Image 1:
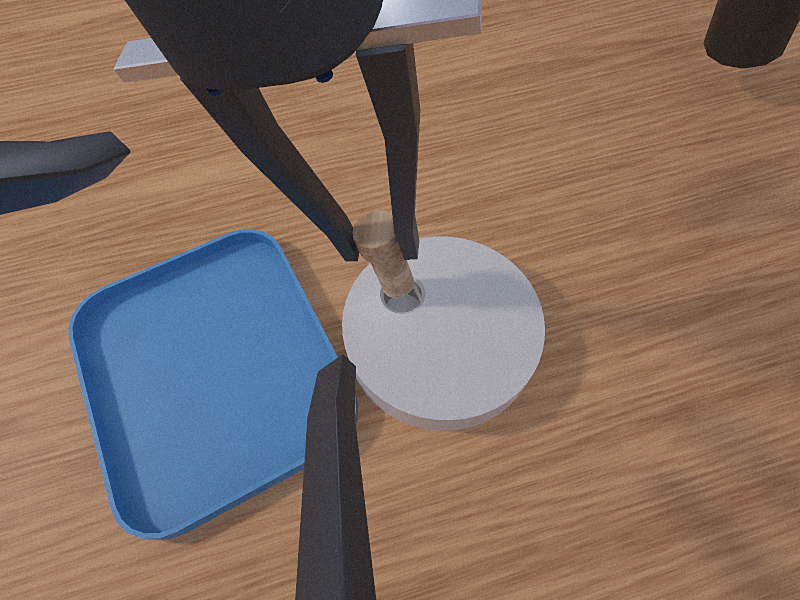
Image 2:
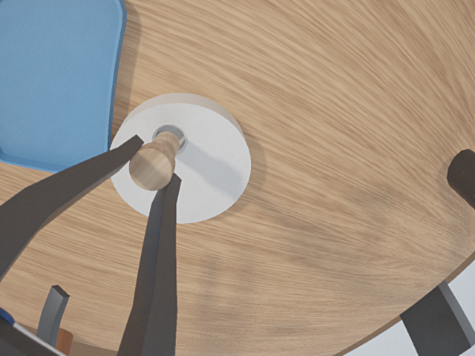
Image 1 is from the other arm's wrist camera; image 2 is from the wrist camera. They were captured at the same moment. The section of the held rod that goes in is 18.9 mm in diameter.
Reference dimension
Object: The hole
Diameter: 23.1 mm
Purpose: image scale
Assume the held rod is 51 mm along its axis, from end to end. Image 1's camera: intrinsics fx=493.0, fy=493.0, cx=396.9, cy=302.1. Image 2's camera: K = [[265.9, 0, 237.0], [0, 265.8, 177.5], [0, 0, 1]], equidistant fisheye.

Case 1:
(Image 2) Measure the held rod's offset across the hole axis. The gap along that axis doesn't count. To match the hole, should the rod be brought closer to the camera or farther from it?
Farther
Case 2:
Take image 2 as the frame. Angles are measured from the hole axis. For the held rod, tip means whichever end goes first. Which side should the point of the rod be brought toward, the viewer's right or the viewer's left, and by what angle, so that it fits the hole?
The viewer's left, 7.6°
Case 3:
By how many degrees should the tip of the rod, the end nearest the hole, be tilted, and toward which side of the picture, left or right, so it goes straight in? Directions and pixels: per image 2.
7.6° to the left
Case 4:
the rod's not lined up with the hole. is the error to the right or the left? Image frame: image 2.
to the left
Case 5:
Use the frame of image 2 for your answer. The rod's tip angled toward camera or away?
away
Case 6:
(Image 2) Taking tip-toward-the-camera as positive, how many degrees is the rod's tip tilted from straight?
-11.0 degrees
